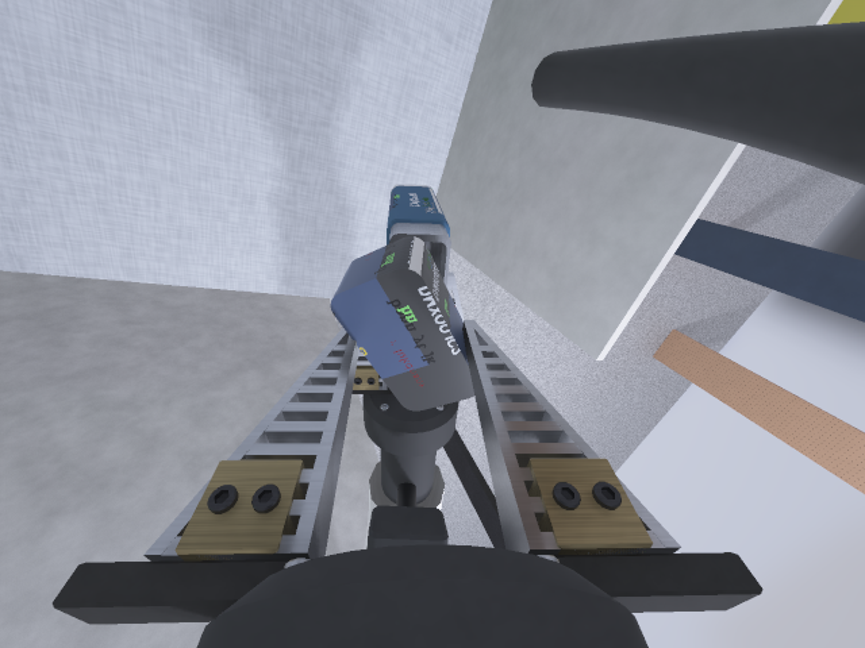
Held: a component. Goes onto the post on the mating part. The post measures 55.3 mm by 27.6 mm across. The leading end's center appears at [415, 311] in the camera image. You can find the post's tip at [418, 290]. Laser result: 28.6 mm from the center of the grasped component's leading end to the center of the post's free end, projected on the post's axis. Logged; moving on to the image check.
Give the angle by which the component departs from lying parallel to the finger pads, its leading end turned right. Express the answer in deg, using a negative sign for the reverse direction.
5

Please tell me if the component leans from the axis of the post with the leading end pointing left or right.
right

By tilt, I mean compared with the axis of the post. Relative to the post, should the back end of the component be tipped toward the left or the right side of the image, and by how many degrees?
Toward the right side, 6 degrees

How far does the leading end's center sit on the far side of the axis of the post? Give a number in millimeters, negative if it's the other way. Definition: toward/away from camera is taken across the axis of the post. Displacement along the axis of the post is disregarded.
-5.5

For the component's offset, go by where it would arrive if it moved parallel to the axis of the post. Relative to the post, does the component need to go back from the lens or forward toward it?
Back from the lens, 5.5 mm.

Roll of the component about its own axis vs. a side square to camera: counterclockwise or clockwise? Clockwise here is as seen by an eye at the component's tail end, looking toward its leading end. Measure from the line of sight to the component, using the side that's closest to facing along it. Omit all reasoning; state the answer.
counterclockwise
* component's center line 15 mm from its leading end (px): [412, 334]

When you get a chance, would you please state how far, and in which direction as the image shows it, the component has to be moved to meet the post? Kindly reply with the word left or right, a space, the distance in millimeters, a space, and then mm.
right 2.0 mm

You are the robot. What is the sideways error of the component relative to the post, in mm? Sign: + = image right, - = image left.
-2.0 mm
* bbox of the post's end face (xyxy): [389, 233, 452, 337]
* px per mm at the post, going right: 2.1

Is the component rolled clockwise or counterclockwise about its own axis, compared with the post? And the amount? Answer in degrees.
28° counterclockwise

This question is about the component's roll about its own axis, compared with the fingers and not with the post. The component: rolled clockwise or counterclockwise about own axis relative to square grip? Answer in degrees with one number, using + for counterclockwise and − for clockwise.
27
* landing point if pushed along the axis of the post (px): [413, 280]

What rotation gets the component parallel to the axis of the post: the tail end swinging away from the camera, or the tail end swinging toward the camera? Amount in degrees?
3° toward

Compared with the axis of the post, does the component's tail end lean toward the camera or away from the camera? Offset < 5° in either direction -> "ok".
ok
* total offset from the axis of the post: 5.8 mm
